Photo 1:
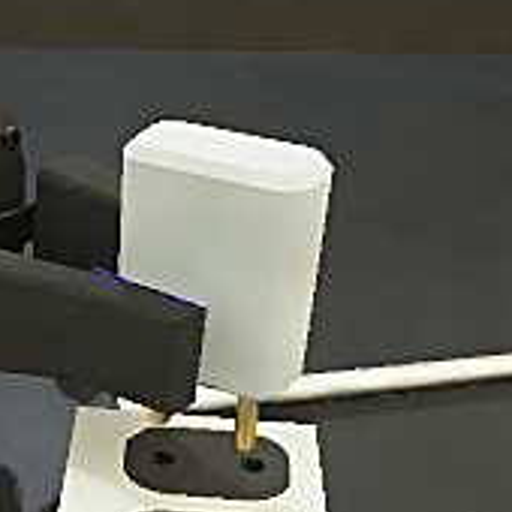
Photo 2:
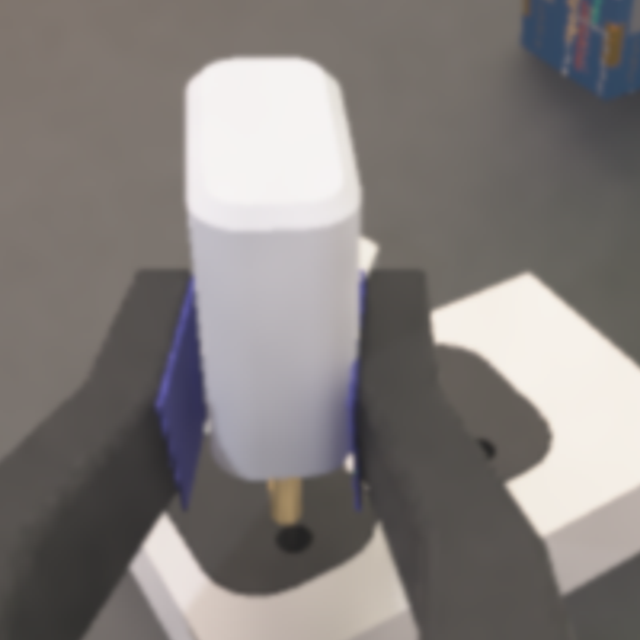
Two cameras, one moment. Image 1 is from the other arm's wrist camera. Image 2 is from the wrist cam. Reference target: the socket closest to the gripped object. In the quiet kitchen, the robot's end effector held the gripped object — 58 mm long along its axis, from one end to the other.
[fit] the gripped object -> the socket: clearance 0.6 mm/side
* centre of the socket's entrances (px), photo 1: [207, 461]
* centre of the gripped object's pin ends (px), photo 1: [200, 433]
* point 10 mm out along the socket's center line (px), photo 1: [212, 419]
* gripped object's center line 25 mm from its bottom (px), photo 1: [211, 321]
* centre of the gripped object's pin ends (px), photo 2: [282, 465]
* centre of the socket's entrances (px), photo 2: [265, 497]
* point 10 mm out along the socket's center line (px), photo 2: [259, 453]
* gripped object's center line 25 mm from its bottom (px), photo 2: [277, 339]
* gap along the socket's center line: 8 mm
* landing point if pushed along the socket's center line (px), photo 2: [285, 500]
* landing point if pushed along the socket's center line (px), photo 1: [196, 466]

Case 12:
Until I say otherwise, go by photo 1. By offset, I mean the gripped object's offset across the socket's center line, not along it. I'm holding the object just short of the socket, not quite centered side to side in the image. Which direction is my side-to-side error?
Leftward.

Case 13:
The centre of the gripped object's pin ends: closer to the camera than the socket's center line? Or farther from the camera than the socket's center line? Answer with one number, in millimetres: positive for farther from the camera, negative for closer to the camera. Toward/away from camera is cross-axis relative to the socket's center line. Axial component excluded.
-3

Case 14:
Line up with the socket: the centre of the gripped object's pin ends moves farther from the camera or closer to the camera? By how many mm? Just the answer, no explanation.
3 mm farther

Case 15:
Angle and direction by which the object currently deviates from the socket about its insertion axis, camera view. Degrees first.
24° clockwise

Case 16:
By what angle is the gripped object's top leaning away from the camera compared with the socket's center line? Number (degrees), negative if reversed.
-2

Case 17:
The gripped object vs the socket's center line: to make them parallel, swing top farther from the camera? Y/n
yes

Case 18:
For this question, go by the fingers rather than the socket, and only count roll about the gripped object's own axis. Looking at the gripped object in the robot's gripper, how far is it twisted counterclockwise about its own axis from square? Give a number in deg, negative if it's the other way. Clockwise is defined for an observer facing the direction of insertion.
10

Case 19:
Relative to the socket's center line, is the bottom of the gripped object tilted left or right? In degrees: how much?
1° right

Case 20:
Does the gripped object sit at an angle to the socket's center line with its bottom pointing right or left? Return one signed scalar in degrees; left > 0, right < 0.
-1
